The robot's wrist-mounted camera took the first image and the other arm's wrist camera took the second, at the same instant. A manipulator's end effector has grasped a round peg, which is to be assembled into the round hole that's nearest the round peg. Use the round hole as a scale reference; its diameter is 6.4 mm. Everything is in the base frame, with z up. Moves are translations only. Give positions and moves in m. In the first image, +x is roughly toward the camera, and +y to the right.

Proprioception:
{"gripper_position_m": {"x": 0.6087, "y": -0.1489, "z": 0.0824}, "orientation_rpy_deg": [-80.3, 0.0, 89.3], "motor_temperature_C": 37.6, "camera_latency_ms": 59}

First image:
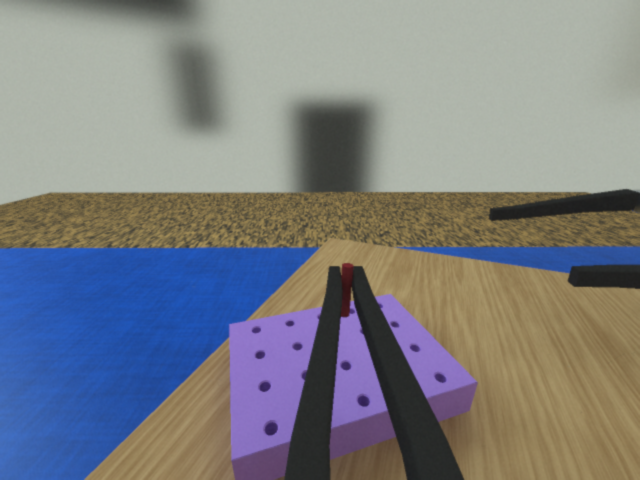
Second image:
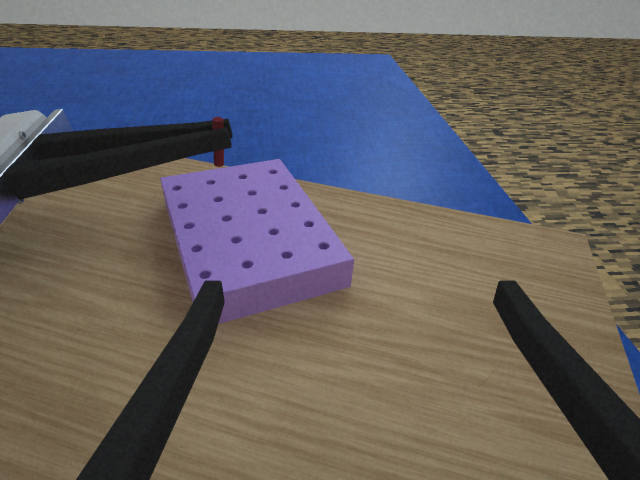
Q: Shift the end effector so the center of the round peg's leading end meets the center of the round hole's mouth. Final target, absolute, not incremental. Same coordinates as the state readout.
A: {"x": 0.6073, "y": -0.1462, "z": 0.0441}

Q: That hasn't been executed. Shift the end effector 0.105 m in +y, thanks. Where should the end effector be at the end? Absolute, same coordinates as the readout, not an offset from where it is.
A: {"x": 0.6087, "y": -0.0439, "z": 0.0824}

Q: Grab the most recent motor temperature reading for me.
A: 37.6 C
